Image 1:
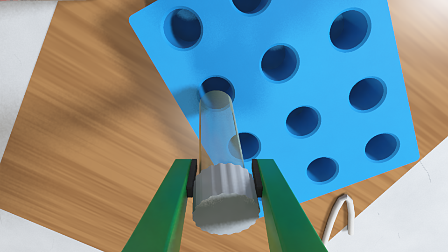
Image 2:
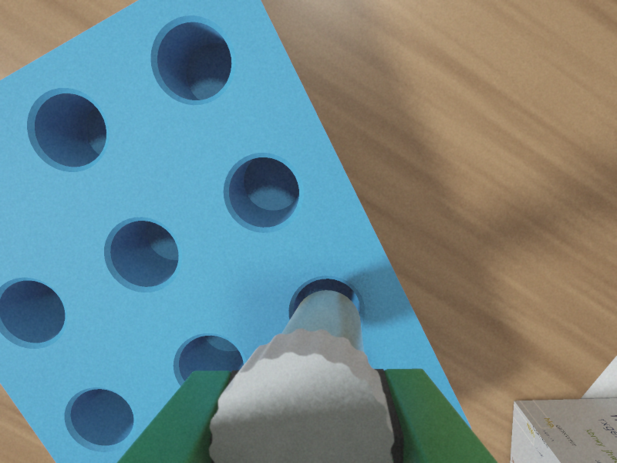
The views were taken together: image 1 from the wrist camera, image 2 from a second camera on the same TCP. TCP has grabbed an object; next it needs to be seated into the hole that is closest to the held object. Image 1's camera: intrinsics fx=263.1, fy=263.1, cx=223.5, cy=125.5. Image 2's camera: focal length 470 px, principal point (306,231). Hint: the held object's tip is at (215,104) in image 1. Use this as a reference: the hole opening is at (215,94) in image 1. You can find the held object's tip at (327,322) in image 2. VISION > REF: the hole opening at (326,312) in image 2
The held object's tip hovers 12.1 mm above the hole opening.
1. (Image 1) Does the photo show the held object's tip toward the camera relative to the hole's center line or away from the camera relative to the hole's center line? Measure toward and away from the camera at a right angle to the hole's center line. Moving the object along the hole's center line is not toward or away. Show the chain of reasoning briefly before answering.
Image 1: tip at (215,104), hole at (215,94)
Image 2: tip at (327,322), hole at (326,312)
Let g be the gap along the axis, d the offset away from image 1's camera, and s the offset to the right in image 1
s ≈ 0.5 mm
In image 1 it looks 5.4 mm out along the axis: 0.31 g + 0.95 d = 5.4
In image 2 it looks 2.8 mm out along the axis: 0.37 g - 0.92 d - 0.15 s = 2.8
Solving: g = 12.1 mm, d = 1.7 mm
=> Away

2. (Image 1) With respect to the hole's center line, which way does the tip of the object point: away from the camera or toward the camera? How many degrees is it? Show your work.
Tip at (215,104)
50 mm back along its center line: (222,170)
If it were straight, that would be at (211,150)
The difference has a component of 20.8 px away from the camera
At about 2.25 px/mm, that's 20.8 / 2.25 = 9.2 mm
Its back end leans asin(9.2 / 50) = 11° that way, so its tip points toward the camera
=> Toward, 11°

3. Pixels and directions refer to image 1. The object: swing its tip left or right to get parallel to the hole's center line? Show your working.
Tip at (215,104)
50 mm back along its center line: (222,170)
If it were straight, that would be at (211,150)
The difference has a component of 12.4 px right
At about 2.63 px/mm, that's 12.4 / 2.63 = 4.7 mm
Its back end leans asin(4.7 / 50) = 5° that way, so its tip points left
=> Right

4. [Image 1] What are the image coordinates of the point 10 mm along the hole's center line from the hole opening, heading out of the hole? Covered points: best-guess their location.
(215,99)

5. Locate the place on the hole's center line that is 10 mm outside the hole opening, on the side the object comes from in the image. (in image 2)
(328,326)

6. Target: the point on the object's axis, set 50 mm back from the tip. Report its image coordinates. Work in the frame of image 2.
(312,386)

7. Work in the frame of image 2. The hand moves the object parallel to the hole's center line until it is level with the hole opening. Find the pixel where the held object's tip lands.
(325,306)

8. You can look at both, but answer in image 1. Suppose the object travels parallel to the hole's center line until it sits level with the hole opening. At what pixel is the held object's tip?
(216,97)

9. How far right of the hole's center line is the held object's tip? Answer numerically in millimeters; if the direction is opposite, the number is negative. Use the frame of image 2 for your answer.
-0.2

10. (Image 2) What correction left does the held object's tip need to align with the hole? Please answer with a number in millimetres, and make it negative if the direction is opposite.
-0.2

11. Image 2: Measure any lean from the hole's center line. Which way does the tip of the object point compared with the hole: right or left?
Right
